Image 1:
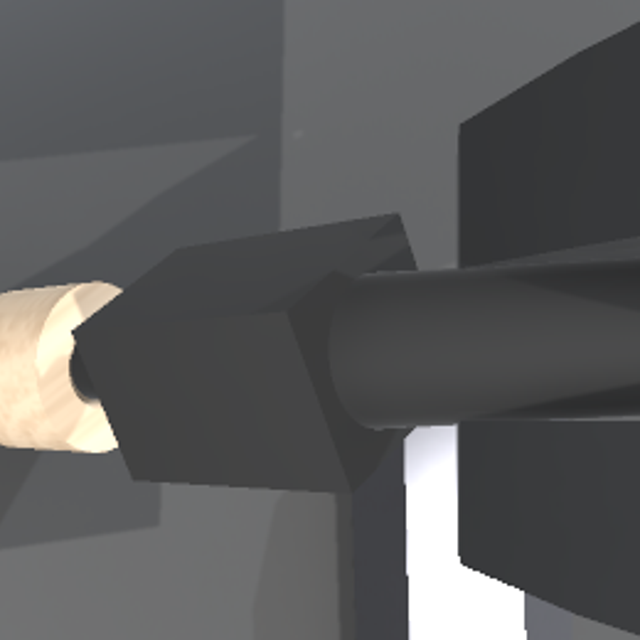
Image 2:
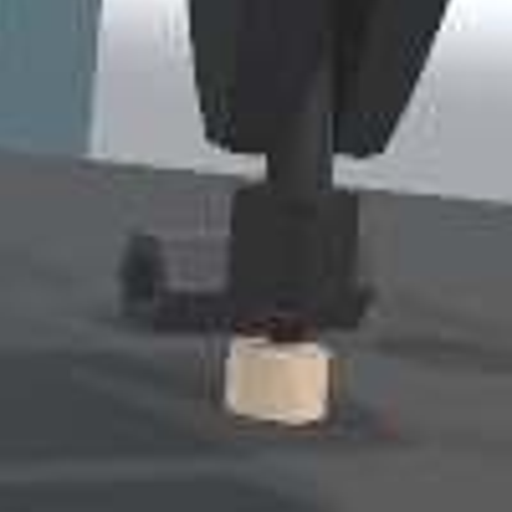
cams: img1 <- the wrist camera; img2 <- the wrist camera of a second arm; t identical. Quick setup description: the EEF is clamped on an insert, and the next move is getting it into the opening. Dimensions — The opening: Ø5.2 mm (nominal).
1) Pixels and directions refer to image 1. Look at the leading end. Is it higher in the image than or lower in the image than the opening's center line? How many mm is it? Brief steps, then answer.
Leading end at (93, 366), opening at (98, 367)
Gap along the axis ≈ 1.1 mm
Pushed straight in, it lands at (80, 366)
Its miss has a component of 1.4 px up in the image
Scale that way ≈ 14.58 px/mm
Offset = 1.4 / 14.58 = 0.1 mm
Answer: 0.1 mm higher

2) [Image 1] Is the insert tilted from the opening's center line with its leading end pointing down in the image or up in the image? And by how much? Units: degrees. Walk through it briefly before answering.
Leading end at (93, 366)
20 mm back along its center line: (418, 348)
If it were straight, that would be at (418, 358)
The difference has a component of 9.8 px up in the image
At about 19.87 px/mm, that's 9.8 / 19.87 = 0.5 mm
Its back end leans asin(0.5 / 20) = 1° that way, so its leading end points down in the image
Answer: 1 degree down

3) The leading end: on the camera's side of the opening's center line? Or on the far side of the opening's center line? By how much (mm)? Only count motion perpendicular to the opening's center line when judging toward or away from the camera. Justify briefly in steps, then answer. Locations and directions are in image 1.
Image 1: leading end at (93, 366), opening at (98, 367)
Image 2: leading end at (287, 341), opening at (279, 347)
Let g be the gap along the axis, d the offset away from image 1's camera, and s the offset downward in image 1
s ≈ -0.1 mm
In image 1 it looks -0.3 mm out along the axis: 0.76 g + 0.65 d = -0.3
In image 2 it looks 0.8 mm out along the axis: 0.98 g + 0.16 d + 0.1 s = 0.8
Solving: g = 1.1 mm, d = -1.8 mm
Answer: 1.8 mm to the camera's side
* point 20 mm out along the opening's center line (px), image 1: (414, 360)
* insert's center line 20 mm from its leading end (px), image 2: (298, 172)
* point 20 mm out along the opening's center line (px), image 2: (294, 179)
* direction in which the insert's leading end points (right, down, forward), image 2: [-0.07, 1.00, -0.02]
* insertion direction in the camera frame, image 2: [-0.09, 1.00, -0.03]
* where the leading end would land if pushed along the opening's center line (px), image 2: (286, 351)

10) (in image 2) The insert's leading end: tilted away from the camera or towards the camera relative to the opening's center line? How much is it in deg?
1 degree away

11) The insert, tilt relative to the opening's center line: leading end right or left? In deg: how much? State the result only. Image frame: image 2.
1 degree right
